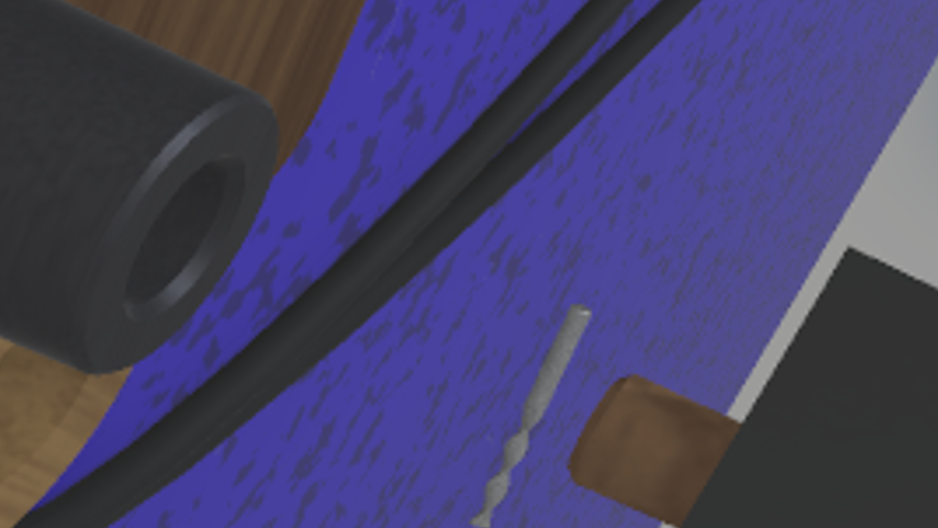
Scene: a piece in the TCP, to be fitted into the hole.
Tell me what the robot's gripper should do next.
Move the piece 13.4 mm to the near side. Then guide it straight in.
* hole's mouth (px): (187, 237)
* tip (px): (594, 423)
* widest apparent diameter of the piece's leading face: 103 px
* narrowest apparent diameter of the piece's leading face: 14 px
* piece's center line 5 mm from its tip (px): (675, 459)
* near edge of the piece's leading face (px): (587, 420)
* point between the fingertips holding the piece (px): (889, 505)
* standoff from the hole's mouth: 19.1 mm
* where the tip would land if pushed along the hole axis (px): (262, 274)
